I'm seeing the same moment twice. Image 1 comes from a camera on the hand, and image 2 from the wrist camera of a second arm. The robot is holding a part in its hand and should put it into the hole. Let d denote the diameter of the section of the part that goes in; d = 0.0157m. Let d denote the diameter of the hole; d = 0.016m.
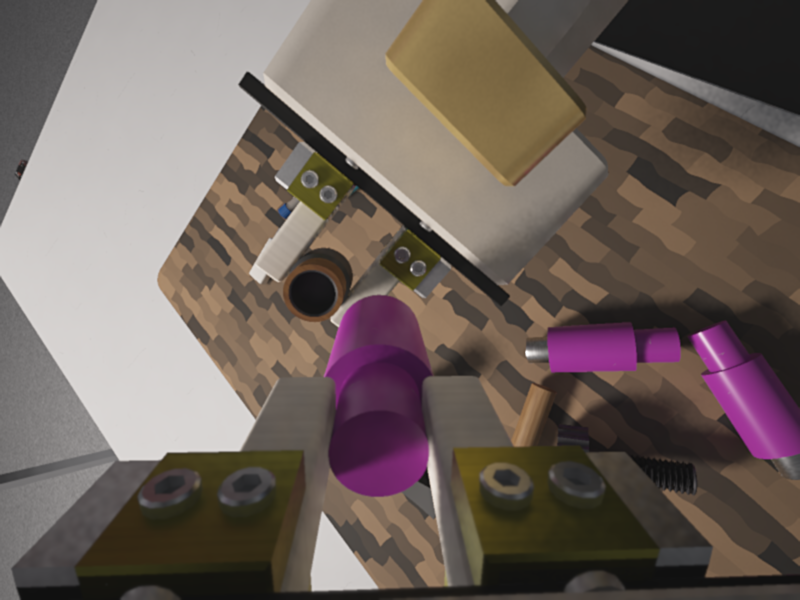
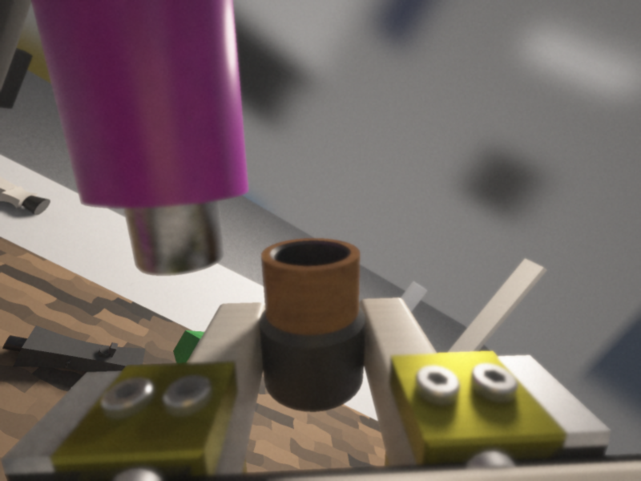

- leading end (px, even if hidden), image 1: (379, 321)

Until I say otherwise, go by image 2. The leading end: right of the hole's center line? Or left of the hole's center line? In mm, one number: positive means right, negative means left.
-26

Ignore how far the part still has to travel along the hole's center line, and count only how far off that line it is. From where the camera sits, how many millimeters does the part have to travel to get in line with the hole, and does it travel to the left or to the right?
26 mm, to the right
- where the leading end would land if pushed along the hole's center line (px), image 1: (379, 320)
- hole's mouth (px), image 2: (310, 251)
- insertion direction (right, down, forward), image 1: [-0.05, -0.28, 0.96]
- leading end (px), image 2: (182, 260)
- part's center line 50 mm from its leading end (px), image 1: (379, 386)

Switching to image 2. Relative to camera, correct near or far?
Far

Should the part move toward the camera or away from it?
away
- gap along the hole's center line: 1 mm
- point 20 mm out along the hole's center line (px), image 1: (302, 310)
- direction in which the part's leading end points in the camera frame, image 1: [-0.05, -0.28, 0.96]

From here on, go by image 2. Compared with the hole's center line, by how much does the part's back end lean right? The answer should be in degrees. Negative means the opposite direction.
0

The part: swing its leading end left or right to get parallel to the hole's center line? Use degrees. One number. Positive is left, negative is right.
0
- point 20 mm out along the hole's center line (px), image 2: (308, 155)
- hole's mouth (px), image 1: (313, 293)

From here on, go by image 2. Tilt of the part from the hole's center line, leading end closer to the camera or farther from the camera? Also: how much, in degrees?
0°
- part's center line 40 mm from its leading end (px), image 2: (144, 16)
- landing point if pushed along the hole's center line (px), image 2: (183, 266)
